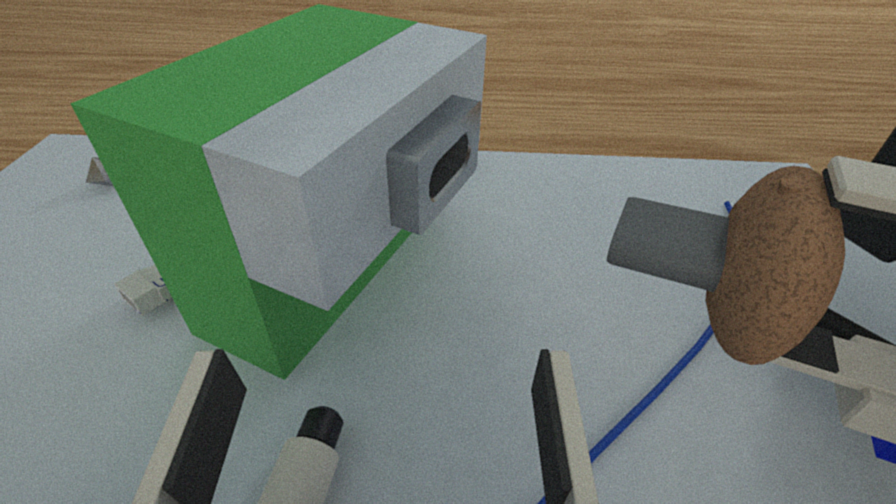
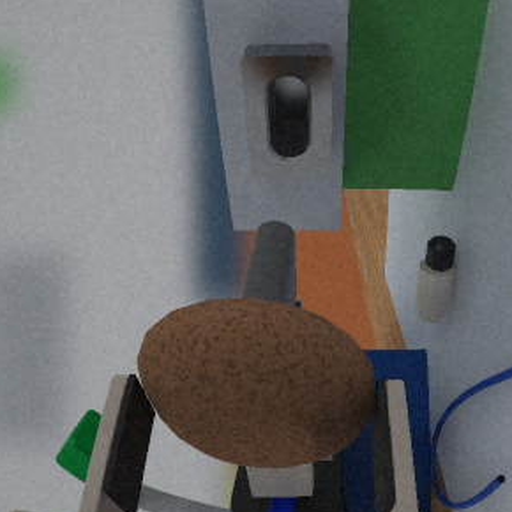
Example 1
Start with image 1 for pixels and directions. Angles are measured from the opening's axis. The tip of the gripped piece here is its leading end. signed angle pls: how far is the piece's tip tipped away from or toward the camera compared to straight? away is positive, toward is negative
+3°

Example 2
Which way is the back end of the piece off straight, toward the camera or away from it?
Toward the camera, by 3°.

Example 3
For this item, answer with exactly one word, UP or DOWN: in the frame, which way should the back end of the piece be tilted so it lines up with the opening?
DOWN

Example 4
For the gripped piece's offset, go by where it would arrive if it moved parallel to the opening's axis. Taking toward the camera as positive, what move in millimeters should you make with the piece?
-7 mm

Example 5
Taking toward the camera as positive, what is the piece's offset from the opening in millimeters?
7 mm

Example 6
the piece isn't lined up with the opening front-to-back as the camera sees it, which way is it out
forward, toward the camera

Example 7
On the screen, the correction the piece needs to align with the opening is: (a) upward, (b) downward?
(a) upward

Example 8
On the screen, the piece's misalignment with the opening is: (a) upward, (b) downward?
(b) downward
